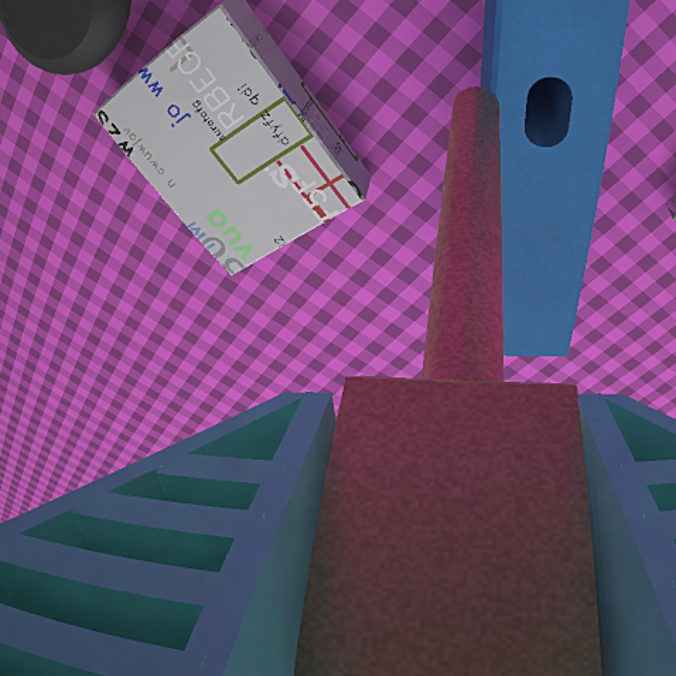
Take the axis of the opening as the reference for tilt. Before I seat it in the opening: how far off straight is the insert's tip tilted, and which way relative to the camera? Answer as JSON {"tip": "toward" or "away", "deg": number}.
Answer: {"tip": "toward", "deg": 5}
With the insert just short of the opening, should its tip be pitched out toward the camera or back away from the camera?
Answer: Back away from the camera
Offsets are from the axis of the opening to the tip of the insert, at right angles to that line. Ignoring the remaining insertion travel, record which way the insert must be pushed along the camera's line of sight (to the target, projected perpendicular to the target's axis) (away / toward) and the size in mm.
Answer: Away, 4 mm
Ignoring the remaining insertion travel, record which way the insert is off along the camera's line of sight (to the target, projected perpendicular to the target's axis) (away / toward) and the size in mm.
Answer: Toward, 4 mm
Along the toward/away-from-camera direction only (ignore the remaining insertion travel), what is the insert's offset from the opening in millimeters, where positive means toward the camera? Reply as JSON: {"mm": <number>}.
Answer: {"mm": 4}
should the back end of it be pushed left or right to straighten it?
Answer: right
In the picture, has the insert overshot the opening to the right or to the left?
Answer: It has overshot to the left.
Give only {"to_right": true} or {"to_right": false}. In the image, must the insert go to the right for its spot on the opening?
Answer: {"to_right": true}
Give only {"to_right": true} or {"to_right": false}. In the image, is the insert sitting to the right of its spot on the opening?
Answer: {"to_right": false}
